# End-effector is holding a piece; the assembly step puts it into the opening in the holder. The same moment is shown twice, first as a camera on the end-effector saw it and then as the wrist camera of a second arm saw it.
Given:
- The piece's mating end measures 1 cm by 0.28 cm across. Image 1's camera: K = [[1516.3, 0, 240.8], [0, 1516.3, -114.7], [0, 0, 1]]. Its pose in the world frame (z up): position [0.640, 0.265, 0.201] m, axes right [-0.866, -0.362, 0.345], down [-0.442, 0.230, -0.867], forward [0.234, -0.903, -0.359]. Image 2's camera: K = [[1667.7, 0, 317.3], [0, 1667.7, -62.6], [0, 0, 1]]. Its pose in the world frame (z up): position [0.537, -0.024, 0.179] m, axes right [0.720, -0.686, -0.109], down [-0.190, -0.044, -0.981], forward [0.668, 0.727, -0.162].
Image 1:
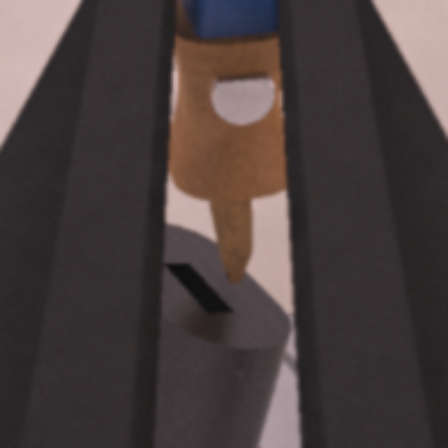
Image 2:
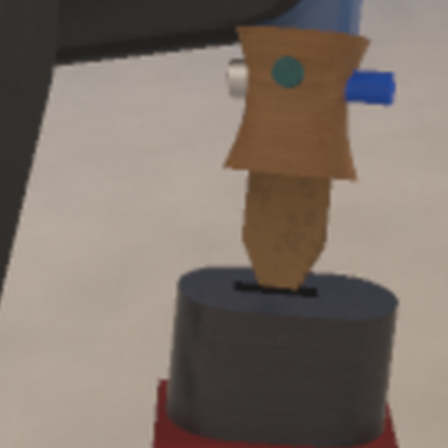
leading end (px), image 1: (231, 270)
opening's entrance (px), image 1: (198, 287)
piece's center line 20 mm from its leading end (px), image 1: (228, 106)
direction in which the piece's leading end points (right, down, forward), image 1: [0.01, 0.95, 0.33]
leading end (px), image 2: (279, 286)
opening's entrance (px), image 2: (275, 289)
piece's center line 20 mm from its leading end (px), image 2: (295, 122)
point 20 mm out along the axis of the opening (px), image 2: (291, 134)
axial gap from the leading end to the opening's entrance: 1.8 mm
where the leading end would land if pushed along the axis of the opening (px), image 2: (277, 301)
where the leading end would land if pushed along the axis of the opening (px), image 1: (226, 285)

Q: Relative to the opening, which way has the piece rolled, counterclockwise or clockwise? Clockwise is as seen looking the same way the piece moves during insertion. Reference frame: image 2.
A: clockwise

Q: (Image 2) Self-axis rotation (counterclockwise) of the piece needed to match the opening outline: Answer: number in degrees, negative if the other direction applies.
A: 18

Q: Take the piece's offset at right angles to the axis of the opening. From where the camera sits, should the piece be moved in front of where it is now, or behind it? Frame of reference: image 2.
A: behind

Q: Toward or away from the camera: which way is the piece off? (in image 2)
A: Toward the camera

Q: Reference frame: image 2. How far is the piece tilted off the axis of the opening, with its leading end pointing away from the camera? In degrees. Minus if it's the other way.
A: -17

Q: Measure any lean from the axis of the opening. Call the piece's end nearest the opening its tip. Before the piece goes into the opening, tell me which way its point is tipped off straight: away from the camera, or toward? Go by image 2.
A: Toward

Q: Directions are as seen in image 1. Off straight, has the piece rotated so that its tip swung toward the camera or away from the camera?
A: Away from the camera

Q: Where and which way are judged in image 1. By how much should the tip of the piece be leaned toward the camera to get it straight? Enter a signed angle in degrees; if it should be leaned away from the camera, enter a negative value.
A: 9°
